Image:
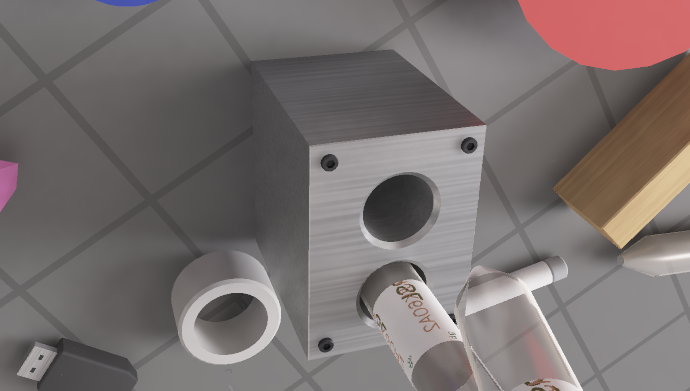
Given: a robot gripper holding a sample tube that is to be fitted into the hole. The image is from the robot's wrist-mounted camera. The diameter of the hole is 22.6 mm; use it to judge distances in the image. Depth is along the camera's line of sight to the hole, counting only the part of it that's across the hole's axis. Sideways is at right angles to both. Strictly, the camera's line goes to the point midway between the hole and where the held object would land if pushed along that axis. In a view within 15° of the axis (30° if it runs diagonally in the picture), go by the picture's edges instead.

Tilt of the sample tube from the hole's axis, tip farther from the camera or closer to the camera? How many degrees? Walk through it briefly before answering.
If it were straight, the sample tube would be seen about 44° from end-on
It's seen about 30° from end-on
Its tail end leans 44 - 30 = 14° closer to the camera, so its tip points farther from the camera
So: Farther, 14°
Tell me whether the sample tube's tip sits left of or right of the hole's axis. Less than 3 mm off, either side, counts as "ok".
Right
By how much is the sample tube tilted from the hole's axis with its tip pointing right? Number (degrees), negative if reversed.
9
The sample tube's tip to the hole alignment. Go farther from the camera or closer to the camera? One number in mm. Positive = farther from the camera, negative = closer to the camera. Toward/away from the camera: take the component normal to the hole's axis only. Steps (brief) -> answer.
Tip at [479, 273], hole at [400, 211]
Gap along the axis ≈ 33.8 mm
Pushed straight in, it lands at [426, 211]
Its miss has a component of 16.4 px farther from the camera
Scale that way ≈ 2.68 px/mm
Offset = 16.4 / 2.68 = 6.1 mm
So: -6.1
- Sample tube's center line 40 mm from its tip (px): [517, 363]
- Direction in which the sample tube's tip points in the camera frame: [-0.03, -0.33, 0.94]
